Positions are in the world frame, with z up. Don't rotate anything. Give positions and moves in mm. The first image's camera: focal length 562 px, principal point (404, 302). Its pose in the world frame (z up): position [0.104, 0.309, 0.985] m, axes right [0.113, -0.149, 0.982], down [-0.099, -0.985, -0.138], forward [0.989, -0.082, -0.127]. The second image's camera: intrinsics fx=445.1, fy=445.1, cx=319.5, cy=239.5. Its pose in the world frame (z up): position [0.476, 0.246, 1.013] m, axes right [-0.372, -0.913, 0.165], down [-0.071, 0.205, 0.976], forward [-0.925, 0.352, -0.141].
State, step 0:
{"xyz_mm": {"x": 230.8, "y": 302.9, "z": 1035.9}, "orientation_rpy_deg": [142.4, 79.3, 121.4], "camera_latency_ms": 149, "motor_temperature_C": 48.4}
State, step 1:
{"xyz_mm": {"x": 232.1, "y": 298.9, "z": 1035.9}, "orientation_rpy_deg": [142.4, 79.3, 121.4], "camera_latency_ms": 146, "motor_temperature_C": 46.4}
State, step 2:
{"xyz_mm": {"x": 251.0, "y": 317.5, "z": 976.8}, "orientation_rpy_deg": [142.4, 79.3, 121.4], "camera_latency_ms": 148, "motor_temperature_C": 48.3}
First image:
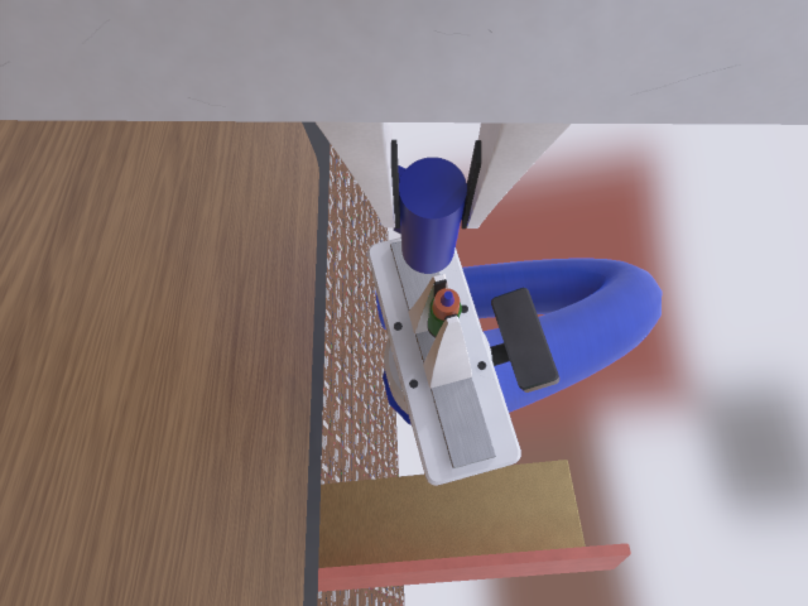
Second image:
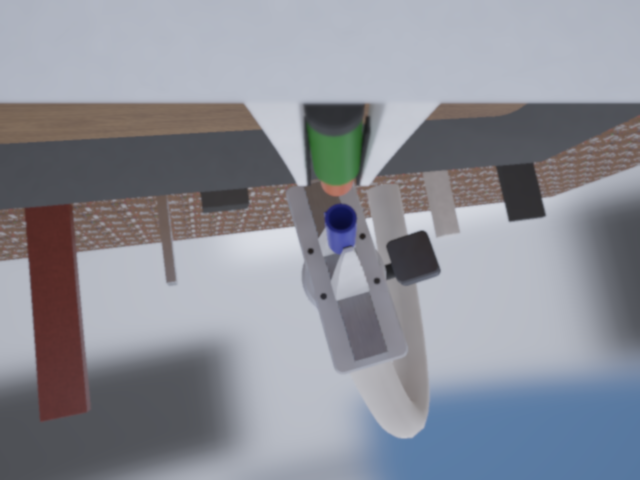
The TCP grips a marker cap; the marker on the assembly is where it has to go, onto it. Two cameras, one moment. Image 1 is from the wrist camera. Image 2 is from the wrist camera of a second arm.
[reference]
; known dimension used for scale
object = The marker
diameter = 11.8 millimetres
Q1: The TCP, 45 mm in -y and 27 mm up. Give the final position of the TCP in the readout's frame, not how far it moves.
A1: {"x": 251.0, "y": 272.5, "z": 1003.8}
